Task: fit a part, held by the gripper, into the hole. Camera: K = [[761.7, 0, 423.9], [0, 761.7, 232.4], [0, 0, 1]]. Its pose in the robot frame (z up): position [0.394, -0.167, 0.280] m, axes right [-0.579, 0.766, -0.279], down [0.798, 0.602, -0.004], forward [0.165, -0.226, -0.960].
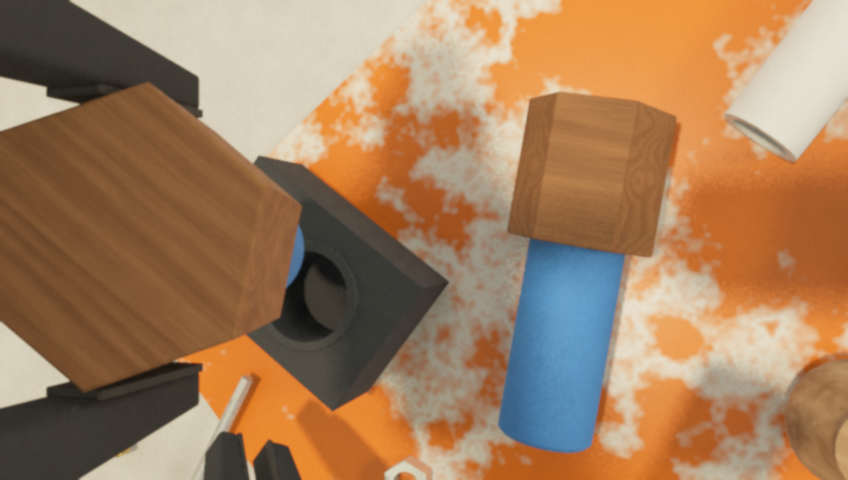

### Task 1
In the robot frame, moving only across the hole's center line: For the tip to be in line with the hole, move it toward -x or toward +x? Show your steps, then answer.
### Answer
Move toward the bottom of the picture ≈ 17.2 mm, along [0.73, 0.69, 0.00]
Move away from the viewer ≈ 1.9 mm, along [0.69, -0.73, 0.00]
x: 17.2 × 0.73 + 1.9 × 0.69 = 13.9 mm
Final answer: +x
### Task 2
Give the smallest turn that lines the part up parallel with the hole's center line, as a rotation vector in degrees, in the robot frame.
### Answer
[14, 13, 0]
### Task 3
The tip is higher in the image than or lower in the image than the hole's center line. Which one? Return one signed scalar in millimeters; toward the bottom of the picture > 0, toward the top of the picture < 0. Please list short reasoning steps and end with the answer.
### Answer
Tip at (251, 248), hole at (304, 296)
Gap along the axis ≈ 37.4 mm
Pushed straight in, it lands at (304, 246)
Its miss has a component of 49.6 px toward the top of the picture
Scale that way ≈ 2.88 px/mm
Offset = 49.6 / 2.88 = 17.2 mm
Final answer: -17.2
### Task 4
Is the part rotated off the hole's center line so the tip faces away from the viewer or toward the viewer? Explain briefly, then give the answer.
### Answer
Tip at (251, 248)
50 mm back along its center line: (211, 244)
If it were straight, that would be at (146, 251)
The difference has a component of 59.2 px toward the viewer
At about 3.69 px/mm, that's 59.2 / 3.69 = 16.0 mm
Its rear end leans asin(16.0 / 50) = 19° that way, so its tip points away from the viewer
Final answer: away
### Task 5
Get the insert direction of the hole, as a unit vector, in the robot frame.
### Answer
[0.00, 0.00, -1.00]
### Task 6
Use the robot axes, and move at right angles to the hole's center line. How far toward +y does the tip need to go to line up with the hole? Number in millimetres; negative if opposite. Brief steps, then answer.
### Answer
Move toward the bottom of the picture ≈ 17.2 mm, along [0.73, 0.69, 0.00]
Move away from the viewer ≈ 1.9 mm, along [0.69, -0.73, 0.00]
y: 17.2 × 0.69 + 1.9 × -0.73 = 10.5 mm
Final answer: 10.5
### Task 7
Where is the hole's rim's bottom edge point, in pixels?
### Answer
(309, 342)
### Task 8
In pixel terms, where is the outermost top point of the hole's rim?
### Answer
(300, 250)
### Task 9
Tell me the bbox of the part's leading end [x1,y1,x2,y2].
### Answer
[203, 200, 299, 296]
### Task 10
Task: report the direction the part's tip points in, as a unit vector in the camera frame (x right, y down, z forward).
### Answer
[-0.04, 0.04, 1.00]
